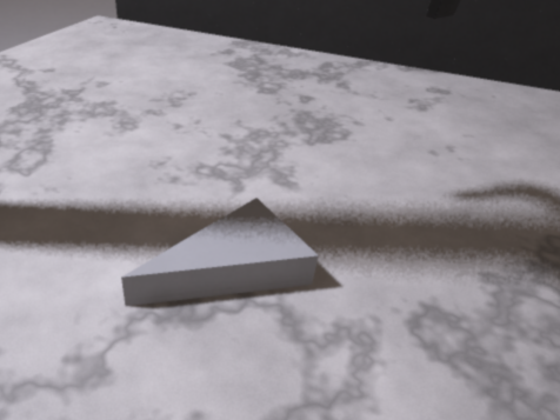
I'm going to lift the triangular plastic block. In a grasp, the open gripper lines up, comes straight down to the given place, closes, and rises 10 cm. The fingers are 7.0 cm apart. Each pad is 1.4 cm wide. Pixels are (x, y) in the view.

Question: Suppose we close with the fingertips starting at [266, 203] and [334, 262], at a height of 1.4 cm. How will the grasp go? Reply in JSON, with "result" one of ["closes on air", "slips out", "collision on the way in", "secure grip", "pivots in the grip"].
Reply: {"result": "closes on air"}
